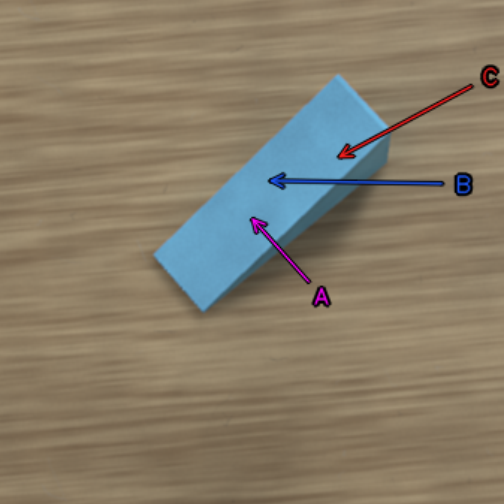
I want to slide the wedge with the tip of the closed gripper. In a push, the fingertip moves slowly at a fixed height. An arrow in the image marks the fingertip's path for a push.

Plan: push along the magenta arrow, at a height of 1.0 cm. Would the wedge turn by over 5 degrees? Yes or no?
Yes
